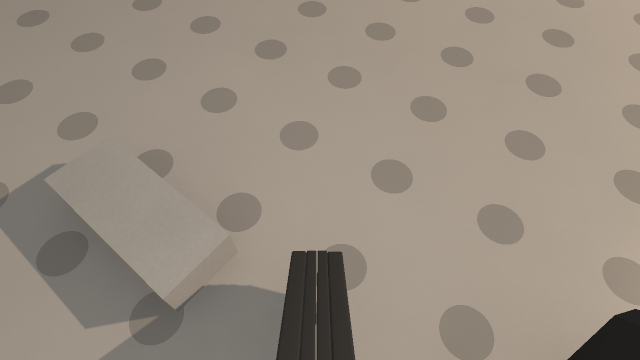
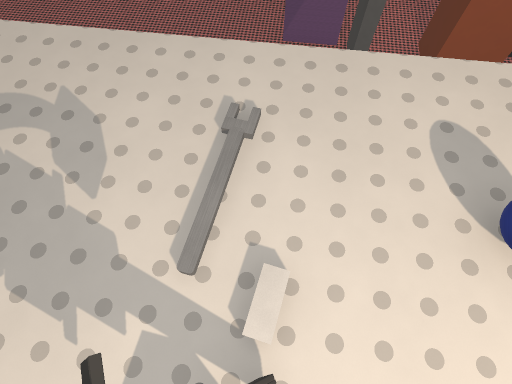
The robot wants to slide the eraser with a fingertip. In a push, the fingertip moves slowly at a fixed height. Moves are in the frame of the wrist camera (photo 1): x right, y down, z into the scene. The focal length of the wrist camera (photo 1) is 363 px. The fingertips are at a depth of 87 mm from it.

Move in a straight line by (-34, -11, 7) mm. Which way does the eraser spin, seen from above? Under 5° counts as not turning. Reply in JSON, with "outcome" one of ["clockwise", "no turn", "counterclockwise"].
{"outcome": "no turn"}
